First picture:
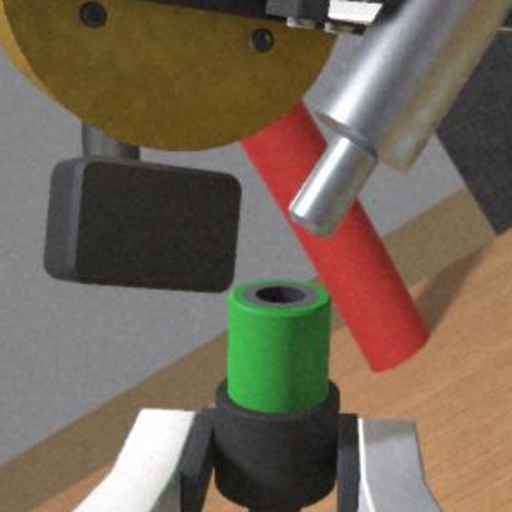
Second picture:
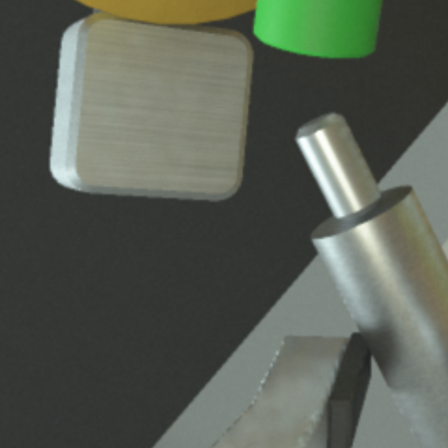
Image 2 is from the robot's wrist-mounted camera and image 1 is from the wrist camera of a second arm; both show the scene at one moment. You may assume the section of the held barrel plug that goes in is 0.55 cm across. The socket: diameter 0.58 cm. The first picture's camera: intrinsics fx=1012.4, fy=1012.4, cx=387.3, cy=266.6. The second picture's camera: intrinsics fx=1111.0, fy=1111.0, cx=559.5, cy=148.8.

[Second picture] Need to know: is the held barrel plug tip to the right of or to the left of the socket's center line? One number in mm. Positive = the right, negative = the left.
1.2
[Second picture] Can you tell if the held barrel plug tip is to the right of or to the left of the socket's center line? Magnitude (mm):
1.2 mm right
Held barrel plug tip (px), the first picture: (306, 229)
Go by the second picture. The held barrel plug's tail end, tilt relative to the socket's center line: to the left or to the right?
Right
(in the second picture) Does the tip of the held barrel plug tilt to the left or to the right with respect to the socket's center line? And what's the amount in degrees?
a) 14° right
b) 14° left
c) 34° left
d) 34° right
c
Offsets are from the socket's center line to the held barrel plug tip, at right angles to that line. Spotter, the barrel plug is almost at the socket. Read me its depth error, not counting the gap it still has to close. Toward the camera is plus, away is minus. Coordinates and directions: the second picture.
-5.7 mm
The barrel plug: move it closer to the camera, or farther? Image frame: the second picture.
Closer
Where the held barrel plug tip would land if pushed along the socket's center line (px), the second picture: (328, 33)
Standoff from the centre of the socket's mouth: 9.4 mm
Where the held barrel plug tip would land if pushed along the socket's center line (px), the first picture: (303, 311)
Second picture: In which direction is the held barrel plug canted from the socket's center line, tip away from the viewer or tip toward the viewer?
Away
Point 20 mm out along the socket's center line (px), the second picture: (289, 231)
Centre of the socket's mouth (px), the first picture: (280, 294)
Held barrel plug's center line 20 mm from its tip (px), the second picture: (397, 283)
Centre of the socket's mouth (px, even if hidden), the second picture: (314, 43)
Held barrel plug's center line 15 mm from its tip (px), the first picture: (381, 111)
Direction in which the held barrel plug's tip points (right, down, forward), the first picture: [-0.53, 0.85, -0.04]
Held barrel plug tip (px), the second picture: (315, 120)
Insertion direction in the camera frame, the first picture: [-0.06, 0.95, 0.31]
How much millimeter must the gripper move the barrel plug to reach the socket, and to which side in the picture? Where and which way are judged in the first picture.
2.6 mm to the left
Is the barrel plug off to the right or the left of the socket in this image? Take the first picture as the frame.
The right
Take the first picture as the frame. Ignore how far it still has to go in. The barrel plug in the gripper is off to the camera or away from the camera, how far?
To the camera, 5.3 mm.
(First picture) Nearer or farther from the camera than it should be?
nearer
